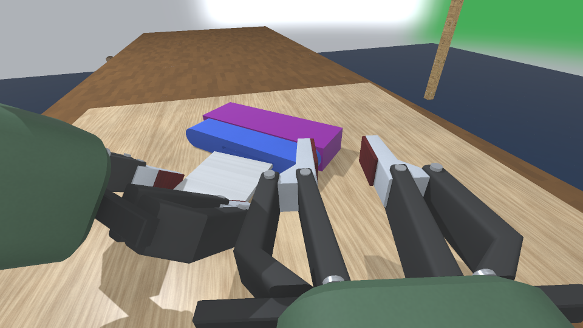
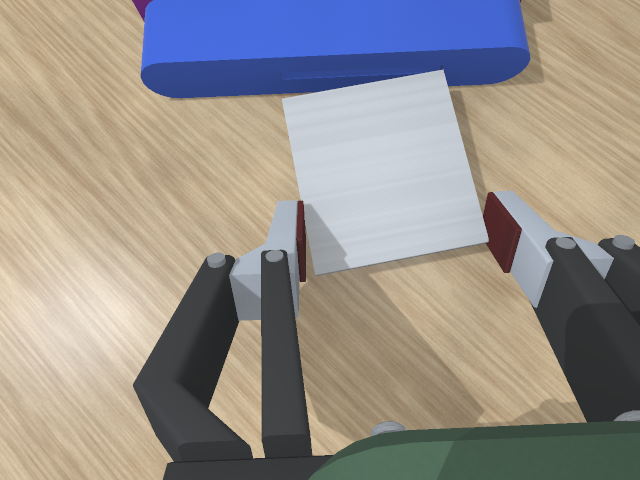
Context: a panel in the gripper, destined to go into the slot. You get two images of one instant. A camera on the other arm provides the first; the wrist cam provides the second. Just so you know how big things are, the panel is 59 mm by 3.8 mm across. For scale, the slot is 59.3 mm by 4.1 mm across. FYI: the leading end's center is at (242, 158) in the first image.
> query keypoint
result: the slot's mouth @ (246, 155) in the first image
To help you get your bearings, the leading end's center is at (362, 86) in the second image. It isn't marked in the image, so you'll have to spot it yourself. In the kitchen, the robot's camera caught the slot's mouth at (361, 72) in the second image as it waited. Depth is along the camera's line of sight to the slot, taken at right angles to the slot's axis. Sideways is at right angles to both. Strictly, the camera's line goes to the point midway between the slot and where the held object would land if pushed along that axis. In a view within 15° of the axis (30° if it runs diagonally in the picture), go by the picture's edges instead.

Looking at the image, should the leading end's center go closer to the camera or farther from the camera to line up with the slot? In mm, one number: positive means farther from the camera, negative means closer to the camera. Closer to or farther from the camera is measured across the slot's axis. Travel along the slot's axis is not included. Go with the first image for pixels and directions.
0.1
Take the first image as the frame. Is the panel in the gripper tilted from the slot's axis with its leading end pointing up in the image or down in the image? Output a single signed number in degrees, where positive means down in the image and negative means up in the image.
-9
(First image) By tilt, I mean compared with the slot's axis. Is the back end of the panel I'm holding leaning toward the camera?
Yes.
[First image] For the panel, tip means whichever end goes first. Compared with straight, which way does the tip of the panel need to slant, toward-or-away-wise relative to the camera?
Toward the camera
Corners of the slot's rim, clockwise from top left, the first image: (221, 145), (274, 163), (274, 167), (222, 149)
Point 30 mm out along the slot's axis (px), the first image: (223, 173)
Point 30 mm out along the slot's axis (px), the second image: (367, 147)
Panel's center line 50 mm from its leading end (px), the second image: (392, 219)
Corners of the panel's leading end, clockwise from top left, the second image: (281, 98), (443, 69), (440, 75), (282, 103)
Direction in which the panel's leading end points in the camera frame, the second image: [-0.19, -0.97, 0.17]
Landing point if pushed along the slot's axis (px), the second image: (361, 72)
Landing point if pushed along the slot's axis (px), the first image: (246, 155)
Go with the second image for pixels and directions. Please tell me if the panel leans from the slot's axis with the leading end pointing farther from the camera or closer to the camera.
Closer
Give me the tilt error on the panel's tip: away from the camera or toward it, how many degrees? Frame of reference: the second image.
Toward the camera, 5°
